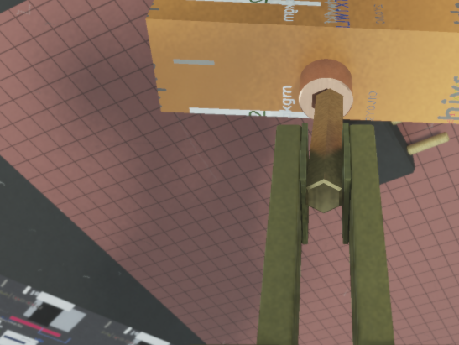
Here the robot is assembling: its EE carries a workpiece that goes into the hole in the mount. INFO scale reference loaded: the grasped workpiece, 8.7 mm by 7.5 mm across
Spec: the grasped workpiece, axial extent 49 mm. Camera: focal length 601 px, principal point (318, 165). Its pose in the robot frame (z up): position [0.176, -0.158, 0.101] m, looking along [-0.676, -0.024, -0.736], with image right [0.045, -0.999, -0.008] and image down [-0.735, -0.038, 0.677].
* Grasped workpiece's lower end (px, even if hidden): (329, 101)
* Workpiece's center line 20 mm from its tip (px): (327, 135)
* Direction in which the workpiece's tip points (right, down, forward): [0.04, -0.51, 0.86]
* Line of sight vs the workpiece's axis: 24.5 degrees
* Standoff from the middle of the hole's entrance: 9 mm
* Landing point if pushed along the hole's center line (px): (329, 83)
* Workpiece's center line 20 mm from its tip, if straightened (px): (330, 148)

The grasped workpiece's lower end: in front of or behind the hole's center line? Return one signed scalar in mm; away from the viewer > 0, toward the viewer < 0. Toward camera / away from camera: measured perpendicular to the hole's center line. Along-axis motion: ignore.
-7

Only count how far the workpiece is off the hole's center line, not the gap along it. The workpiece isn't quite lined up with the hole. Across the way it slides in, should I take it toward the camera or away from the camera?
away

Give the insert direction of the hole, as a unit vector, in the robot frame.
[0.00, 0.00, -1.00]

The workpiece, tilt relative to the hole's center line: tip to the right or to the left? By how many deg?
1.9 degrees right

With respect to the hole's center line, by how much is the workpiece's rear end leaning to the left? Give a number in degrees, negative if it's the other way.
+1.9

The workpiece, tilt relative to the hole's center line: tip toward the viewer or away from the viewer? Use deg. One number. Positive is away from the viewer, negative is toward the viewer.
+12.1

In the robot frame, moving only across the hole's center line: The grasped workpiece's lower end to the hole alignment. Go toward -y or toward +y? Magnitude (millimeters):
1 mm +y

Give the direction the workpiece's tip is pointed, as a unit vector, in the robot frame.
[-0.21, -0.05, -0.98]
